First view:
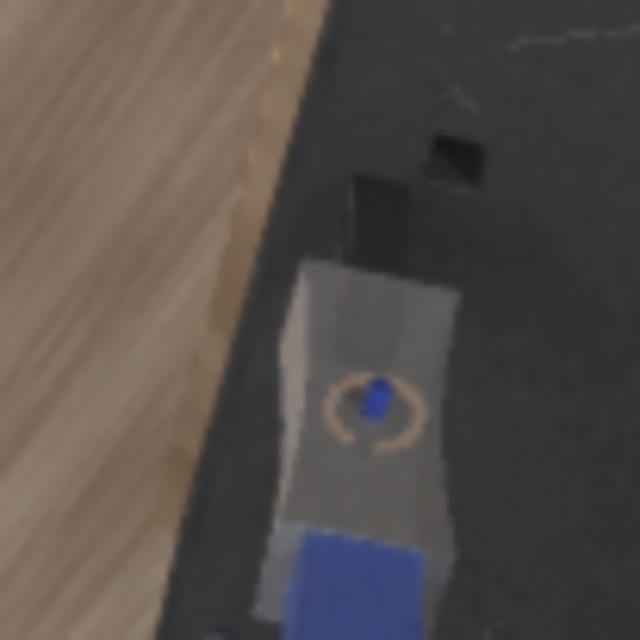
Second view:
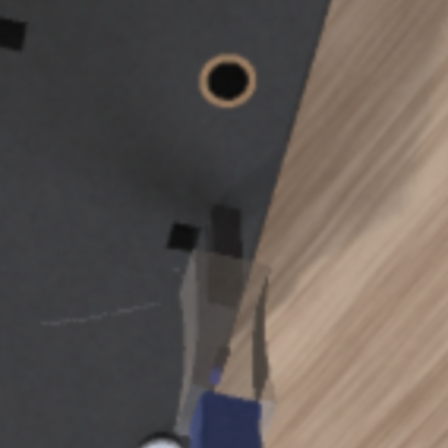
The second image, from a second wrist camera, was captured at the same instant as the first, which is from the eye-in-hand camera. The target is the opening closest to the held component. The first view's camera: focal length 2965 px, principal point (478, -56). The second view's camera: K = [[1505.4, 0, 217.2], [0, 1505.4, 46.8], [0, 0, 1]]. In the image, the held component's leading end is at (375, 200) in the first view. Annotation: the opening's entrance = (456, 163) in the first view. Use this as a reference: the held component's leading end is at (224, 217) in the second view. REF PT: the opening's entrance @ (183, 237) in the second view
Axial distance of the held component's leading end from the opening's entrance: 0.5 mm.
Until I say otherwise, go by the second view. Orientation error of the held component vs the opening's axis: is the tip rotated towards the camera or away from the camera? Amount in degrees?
6° towards

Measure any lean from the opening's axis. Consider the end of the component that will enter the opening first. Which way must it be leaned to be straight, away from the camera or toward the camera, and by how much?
Away from the camera, 6°

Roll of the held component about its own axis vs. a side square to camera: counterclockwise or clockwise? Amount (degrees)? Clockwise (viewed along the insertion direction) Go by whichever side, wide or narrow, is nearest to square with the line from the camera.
Hard to tell from this view: somewhere between 29° clockwise and 1° counterclockwise. I'd look again from closer, or from another side.

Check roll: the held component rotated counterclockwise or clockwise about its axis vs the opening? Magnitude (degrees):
Unclear from this view: probably between 26° clockwise and 5° counterclockwise. I'd look again from closer, or from another side.

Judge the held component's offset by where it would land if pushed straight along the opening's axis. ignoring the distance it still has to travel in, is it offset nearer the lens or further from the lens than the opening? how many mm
nearer the lens, 2.5 mm

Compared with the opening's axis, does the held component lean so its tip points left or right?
right

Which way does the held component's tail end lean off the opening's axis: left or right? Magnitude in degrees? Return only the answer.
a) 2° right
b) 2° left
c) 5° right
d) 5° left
d

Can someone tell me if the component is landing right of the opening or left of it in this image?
It's landing right of it.

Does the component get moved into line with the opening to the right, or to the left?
left

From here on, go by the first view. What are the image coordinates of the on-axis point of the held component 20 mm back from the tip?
(365, 370)

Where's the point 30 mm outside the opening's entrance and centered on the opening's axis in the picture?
(413, 470)

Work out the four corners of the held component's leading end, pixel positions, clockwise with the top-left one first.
(355, 171), (409, 184), (395, 229), (342, 217)

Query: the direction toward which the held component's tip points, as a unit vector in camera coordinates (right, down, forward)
[0.00, -0.46, 0.89]

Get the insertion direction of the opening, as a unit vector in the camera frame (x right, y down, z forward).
[0.08, -0.55, 0.83]

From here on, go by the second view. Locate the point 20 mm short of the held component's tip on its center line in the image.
(224, 305)

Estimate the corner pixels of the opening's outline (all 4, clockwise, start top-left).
(173, 222), (201, 228), (194, 253), (166, 247)

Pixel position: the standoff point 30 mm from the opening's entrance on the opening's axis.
(198, 355)

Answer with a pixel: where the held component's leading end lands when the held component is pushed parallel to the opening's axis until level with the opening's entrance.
(223, 215)

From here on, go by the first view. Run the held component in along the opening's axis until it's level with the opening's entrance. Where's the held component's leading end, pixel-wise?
(376, 196)
